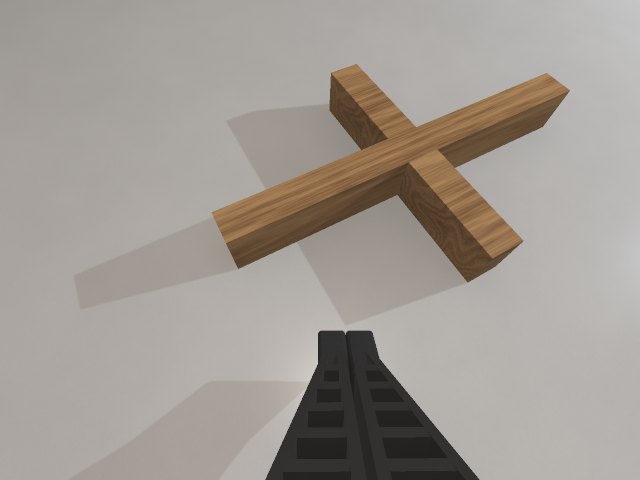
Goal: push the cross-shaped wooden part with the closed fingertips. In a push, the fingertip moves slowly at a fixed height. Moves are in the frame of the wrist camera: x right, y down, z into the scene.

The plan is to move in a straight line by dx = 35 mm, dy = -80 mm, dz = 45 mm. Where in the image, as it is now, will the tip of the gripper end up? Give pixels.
(414, 137)

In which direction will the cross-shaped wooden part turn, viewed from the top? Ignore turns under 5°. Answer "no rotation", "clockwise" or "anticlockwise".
no rotation

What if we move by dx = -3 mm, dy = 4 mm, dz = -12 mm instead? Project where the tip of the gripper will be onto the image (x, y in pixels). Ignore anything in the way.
(337, 369)
